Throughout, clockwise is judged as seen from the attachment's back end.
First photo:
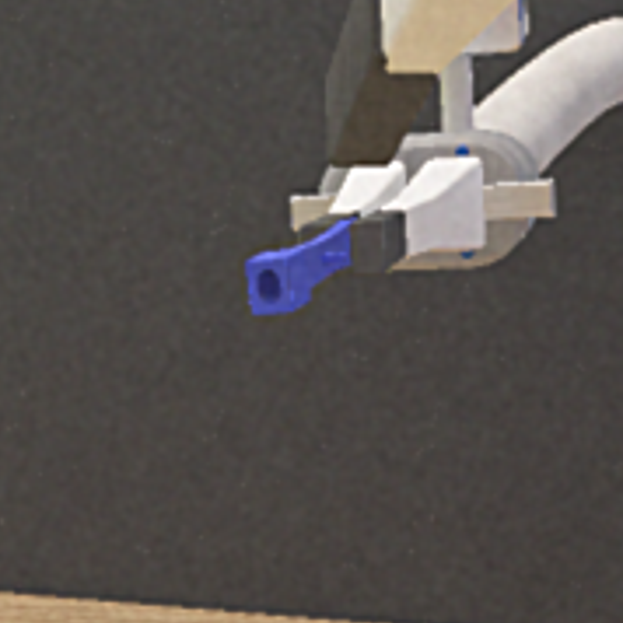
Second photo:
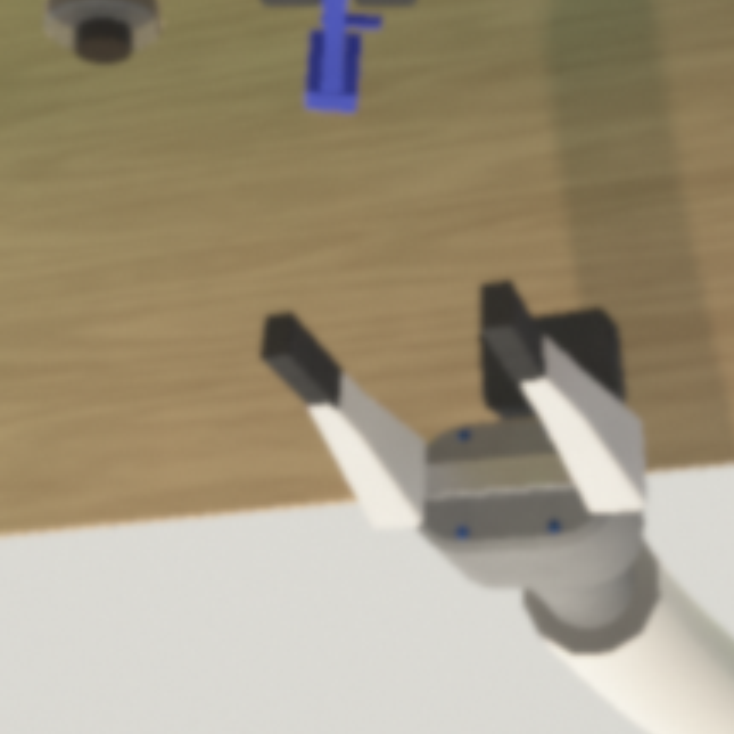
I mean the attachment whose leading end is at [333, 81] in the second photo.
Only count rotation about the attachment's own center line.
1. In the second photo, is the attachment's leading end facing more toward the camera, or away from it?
away
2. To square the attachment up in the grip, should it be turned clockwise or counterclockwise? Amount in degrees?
4° counterclockwise
